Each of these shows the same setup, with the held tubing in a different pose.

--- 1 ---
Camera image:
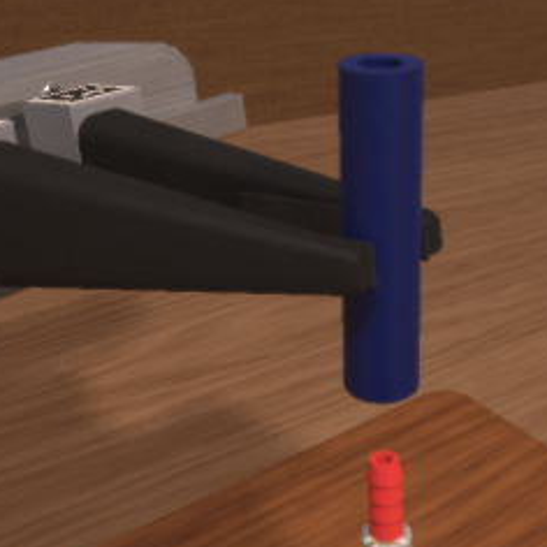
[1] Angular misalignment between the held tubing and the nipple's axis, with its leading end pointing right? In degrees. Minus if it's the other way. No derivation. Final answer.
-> -1
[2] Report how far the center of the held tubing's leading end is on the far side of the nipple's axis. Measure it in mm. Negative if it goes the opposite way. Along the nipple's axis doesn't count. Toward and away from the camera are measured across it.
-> 1.8
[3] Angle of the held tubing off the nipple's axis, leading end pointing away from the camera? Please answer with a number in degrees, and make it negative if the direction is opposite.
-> 1
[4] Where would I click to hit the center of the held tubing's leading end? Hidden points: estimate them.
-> (381, 385)
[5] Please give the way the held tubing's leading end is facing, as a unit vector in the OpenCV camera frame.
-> [0.02, 0.91, 0.40]

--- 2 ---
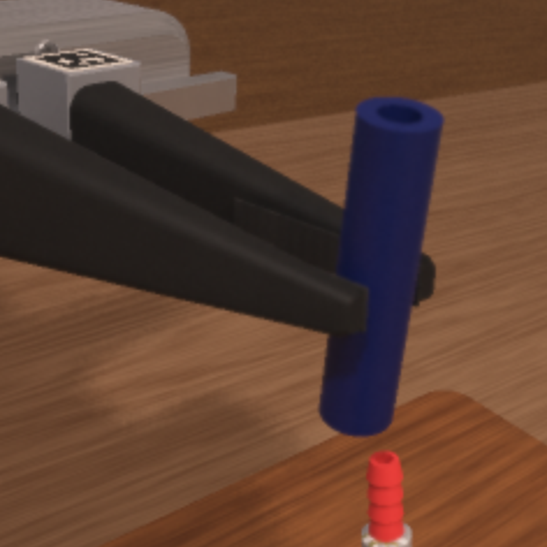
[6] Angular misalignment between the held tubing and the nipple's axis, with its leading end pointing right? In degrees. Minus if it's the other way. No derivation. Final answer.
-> -9
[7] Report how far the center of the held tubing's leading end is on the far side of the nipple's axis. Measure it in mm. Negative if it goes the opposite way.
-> 1.2
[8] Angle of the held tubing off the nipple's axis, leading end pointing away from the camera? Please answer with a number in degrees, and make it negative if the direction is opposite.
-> 8
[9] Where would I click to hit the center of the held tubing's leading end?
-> (355, 413)
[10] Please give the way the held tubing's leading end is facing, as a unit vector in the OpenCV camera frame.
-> [-0.11, 0.86, 0.50]

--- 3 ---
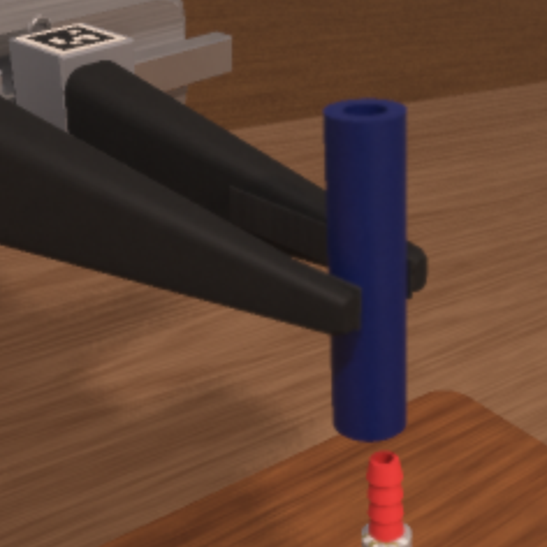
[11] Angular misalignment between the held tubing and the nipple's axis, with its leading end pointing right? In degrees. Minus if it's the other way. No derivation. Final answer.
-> -1
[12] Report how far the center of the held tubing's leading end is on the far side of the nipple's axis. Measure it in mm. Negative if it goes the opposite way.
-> 1.7
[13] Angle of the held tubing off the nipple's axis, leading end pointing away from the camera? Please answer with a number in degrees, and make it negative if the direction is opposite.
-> 0
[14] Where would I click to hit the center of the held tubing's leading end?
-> (369, 422)
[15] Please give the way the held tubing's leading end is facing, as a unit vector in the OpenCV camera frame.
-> [0.02, 0.92, 0.39]

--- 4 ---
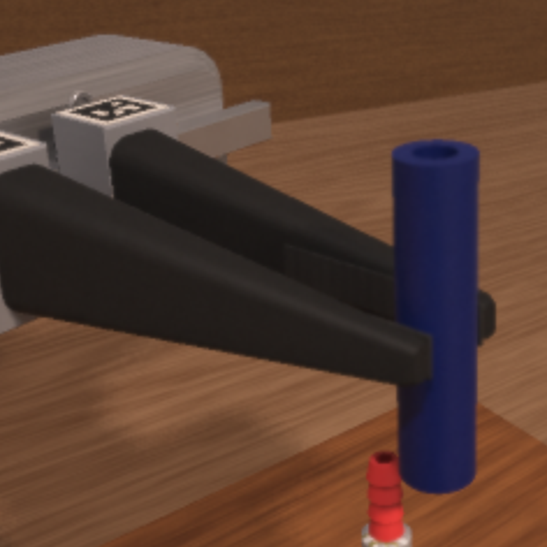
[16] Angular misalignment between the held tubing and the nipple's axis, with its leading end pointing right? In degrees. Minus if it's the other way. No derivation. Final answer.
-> 0
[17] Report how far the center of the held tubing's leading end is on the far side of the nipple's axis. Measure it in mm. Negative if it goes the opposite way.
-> -5.7
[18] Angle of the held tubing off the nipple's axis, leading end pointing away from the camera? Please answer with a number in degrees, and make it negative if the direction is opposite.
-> 0
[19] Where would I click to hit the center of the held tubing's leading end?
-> (437, 472)
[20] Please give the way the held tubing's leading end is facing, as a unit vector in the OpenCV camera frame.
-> [0.04, 0.92, 0.38]

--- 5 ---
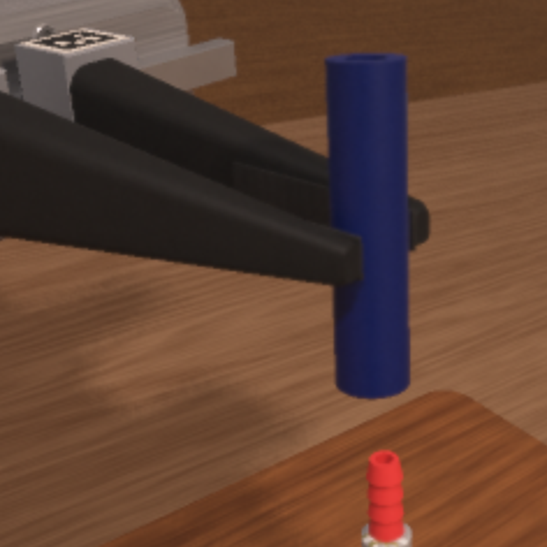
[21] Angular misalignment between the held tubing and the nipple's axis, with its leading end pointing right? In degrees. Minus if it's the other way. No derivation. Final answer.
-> -1
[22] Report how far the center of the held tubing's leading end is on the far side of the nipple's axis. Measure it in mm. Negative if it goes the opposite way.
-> 3.2
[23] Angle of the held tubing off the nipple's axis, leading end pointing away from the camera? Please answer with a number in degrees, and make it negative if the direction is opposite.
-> -6
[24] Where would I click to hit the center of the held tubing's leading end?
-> (372, 384)
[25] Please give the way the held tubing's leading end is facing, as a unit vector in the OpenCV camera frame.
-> [0.03, 0.96, 0.29]

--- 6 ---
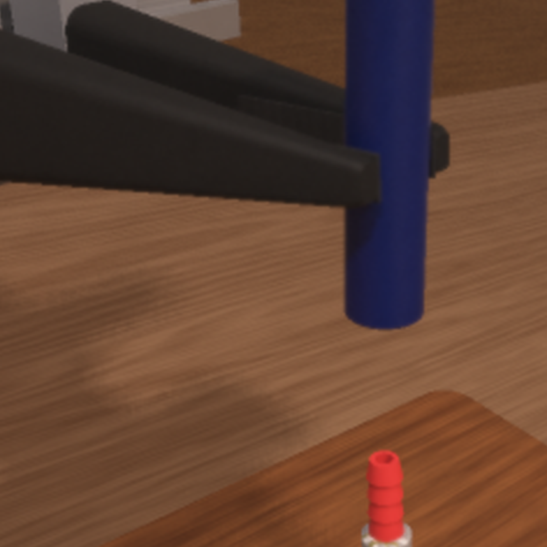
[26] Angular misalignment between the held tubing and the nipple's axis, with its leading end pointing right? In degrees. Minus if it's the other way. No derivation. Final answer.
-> -2
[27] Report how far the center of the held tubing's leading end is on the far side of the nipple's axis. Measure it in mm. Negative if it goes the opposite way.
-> -1.1
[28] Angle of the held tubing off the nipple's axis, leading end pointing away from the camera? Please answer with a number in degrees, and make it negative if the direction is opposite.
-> 1
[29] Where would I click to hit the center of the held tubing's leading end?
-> (383, 312)
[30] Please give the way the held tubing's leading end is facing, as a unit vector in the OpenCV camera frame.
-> [0.00, 0.92, 0.39]

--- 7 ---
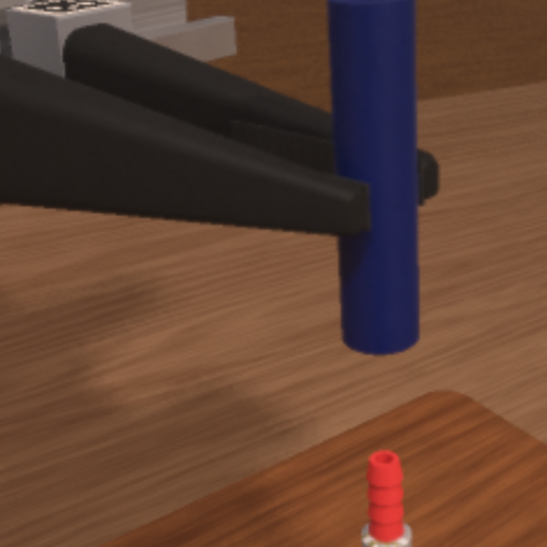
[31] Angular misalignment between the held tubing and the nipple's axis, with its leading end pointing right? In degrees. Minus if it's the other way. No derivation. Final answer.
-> 0
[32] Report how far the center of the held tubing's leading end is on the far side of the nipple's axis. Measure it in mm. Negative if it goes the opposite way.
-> 0.0
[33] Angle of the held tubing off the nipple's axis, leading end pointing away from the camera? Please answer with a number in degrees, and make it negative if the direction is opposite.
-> 0
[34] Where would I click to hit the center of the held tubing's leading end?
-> (380, 337)
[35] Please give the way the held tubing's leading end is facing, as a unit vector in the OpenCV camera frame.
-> [0.04, 0.92, 0.38]

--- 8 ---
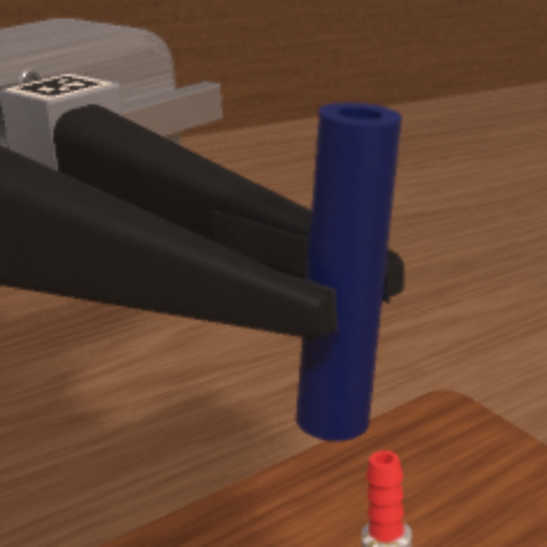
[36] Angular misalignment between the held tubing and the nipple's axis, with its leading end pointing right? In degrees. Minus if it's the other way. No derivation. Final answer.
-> -7
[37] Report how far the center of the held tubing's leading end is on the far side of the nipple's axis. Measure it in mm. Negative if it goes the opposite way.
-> 3.3
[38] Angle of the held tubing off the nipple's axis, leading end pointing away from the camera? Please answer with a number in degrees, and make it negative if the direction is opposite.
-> 0
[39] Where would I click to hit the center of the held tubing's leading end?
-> (332, 422)
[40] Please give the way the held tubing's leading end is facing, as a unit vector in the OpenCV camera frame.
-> [-0.08, 0.92, 0.38]
